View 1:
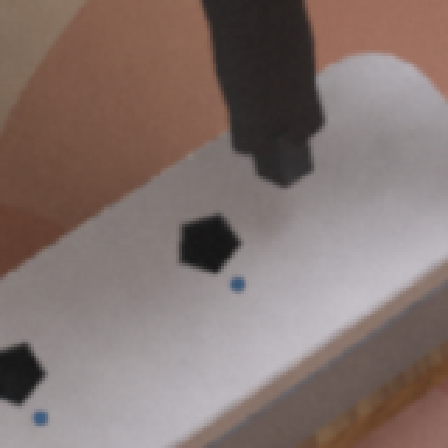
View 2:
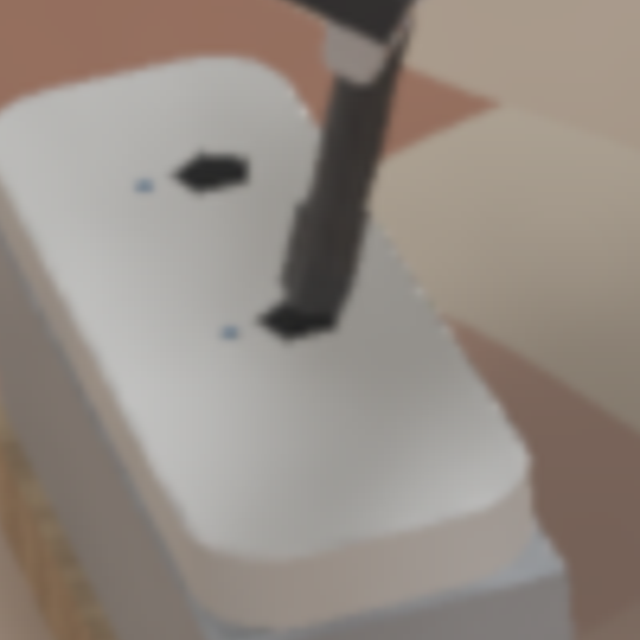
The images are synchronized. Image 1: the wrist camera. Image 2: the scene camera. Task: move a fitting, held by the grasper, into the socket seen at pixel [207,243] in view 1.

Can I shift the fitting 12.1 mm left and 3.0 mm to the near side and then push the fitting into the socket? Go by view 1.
Not yet. Swing the fitting's tail end 16 deg to the near side, pivoting on its tip. Turn it 13 deg counterclockwise, as seen from its tail end. Then make that move, and push it straight in.
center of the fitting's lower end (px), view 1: [285, 167]
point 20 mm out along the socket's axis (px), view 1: [184, 178]
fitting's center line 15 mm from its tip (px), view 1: [269, 82]
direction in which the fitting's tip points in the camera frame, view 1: [0.07, 0.59, 0.81]
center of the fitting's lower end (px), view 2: [315, 296]
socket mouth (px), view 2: [300, 317]
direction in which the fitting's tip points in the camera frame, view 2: [-0.25, 0.83, 0.51]
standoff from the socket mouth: 9.9 mm
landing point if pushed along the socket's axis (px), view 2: [325, 383]
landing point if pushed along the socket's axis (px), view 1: [290, 200]
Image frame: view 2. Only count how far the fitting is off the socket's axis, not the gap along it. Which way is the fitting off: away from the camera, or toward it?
toward
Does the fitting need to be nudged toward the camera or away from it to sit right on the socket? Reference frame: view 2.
Away from it
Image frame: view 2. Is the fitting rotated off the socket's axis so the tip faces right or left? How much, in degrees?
16 deg left
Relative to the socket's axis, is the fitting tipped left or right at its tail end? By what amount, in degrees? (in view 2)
16 deg right
